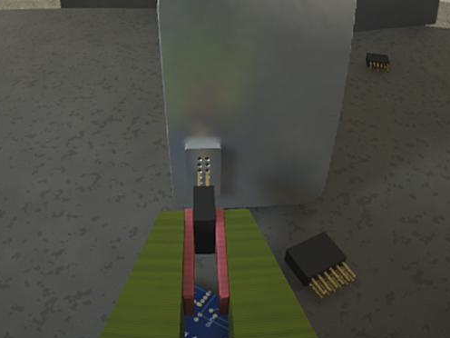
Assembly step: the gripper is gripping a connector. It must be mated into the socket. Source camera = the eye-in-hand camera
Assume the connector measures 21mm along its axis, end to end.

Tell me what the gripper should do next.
It's lined up and straight, so push it straight in.
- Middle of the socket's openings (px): (203, 173)
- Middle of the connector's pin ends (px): (203, 187)
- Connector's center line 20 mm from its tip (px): (204, 235)
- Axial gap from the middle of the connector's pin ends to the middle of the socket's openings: 6.7 mm
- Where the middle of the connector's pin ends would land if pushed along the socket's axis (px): (203, 174)
